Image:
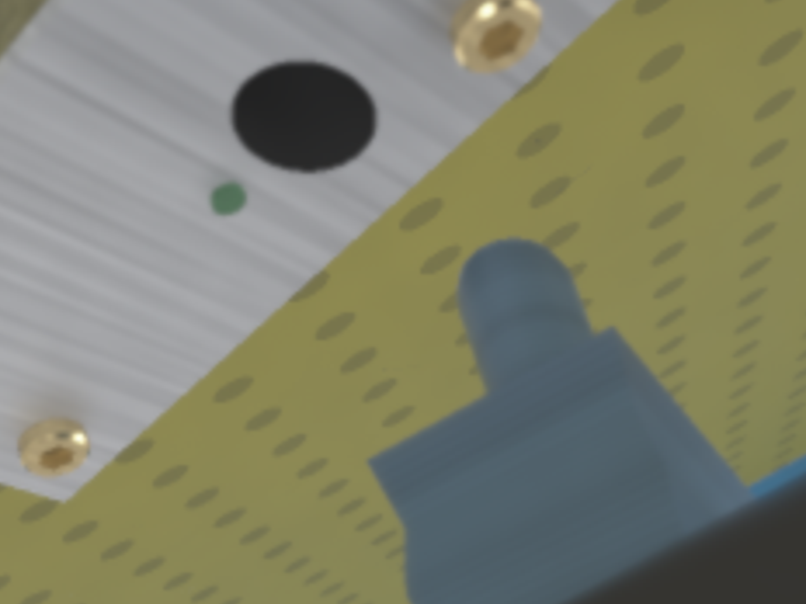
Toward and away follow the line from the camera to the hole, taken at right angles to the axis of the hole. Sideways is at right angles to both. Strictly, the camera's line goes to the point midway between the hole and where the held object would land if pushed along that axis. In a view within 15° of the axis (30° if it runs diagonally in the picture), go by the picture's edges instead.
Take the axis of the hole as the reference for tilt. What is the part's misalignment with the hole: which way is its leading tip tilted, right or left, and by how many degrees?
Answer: Right, 2.6 degrees

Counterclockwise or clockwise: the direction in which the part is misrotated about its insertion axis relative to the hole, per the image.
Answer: clockwise

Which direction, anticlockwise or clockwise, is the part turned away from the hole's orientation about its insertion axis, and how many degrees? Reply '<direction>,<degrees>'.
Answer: clockwise,11.8

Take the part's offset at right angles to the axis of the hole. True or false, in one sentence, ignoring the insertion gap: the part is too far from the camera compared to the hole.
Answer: True, it is too far from the camera.

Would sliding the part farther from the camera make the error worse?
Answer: Yes

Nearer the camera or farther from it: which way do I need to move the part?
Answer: Nearer the camera.

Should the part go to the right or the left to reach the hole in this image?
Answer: The left

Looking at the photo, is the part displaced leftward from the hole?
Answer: No
